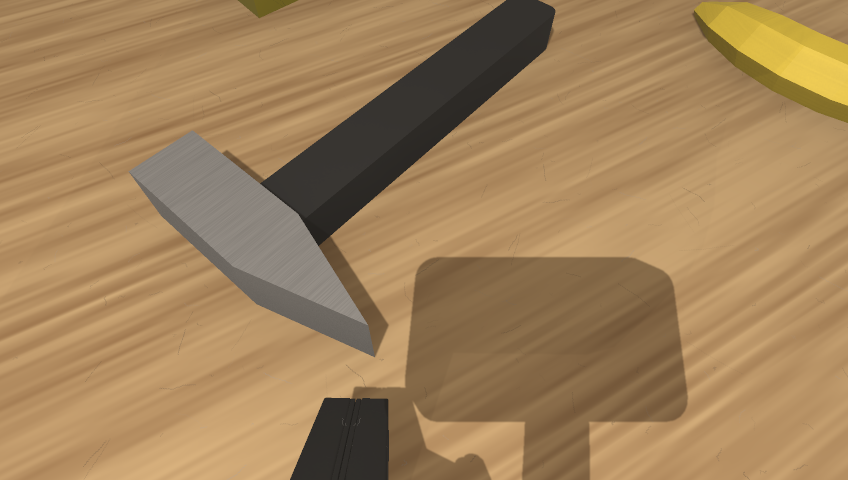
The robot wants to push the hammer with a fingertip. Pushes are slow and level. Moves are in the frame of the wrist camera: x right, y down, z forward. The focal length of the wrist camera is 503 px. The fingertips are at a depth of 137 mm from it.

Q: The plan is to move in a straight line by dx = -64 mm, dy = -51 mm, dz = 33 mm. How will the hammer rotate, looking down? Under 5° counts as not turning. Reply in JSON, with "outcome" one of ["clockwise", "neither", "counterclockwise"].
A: {"outcome": "neither"}

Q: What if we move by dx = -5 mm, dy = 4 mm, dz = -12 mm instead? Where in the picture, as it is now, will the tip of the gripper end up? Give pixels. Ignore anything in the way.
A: (329, 457)

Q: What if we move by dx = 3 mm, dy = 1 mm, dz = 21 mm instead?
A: (376, 402)

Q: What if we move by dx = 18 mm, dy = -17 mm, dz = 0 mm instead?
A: (424, 361)

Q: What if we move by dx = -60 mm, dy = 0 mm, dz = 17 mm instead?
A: (169, 404)

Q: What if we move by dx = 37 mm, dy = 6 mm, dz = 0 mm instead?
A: (494, 447)

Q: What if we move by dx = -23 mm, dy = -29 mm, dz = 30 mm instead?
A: (300, 305)
